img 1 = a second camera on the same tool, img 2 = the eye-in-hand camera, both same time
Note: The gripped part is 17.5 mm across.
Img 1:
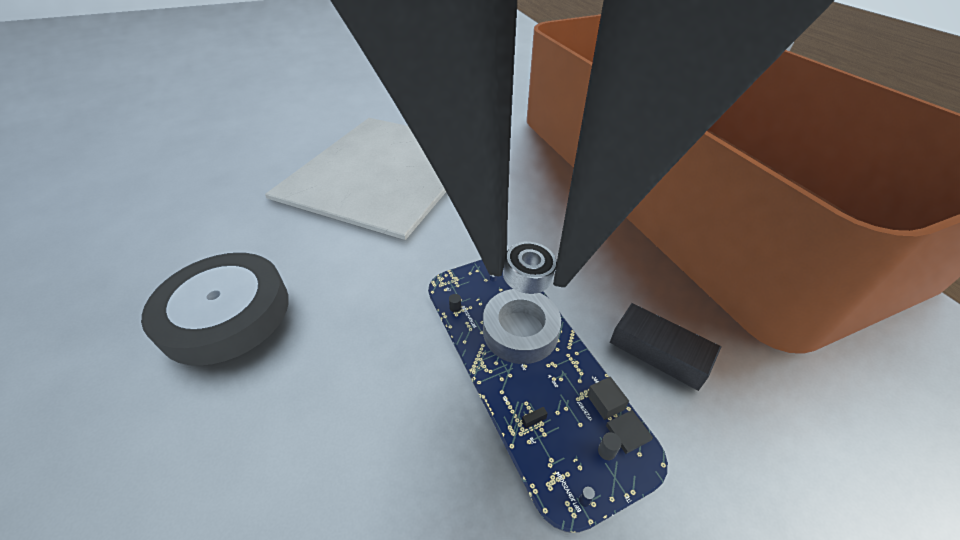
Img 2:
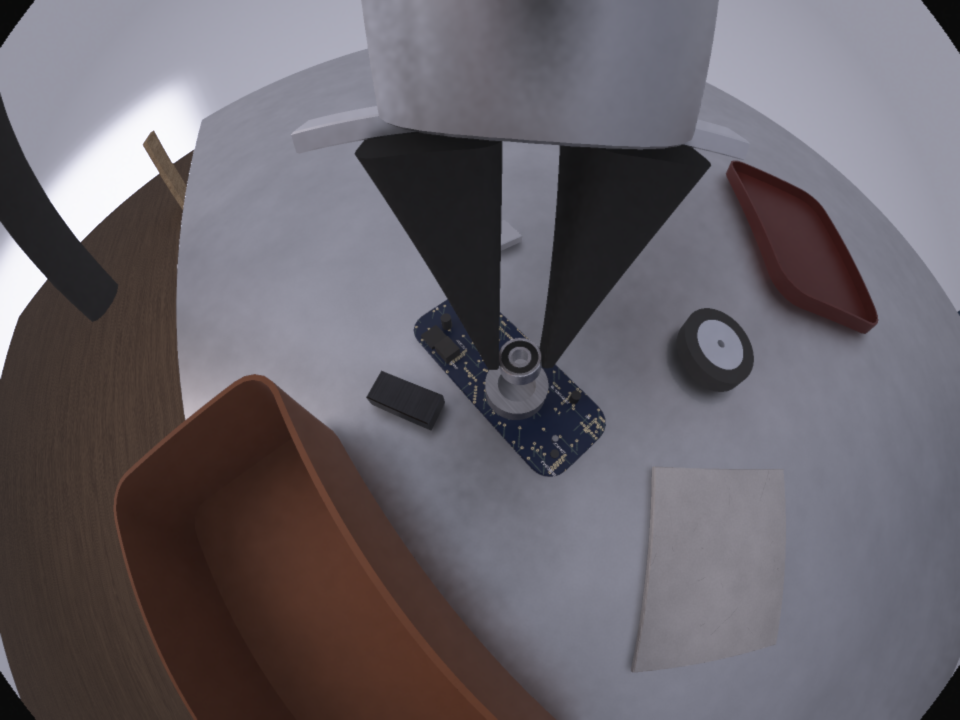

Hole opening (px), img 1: x=522, y=317
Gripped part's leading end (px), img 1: x=527, y=274
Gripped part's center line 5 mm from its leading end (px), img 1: x=529, y=265
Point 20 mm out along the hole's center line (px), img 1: x=525, y=282
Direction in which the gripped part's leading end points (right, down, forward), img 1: [-0.10, 0.68, 0.72]
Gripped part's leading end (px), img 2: x=520, y=366
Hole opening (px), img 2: x=516, y=383
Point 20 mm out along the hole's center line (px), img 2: x=519, y=364
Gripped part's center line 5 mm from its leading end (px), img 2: x=520, y=360
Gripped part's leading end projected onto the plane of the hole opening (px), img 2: x=517, y=387
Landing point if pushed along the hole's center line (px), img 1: x=522, y=313

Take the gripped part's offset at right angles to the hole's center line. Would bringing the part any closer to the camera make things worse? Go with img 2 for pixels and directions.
Yes

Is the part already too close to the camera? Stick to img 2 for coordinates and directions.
Yes
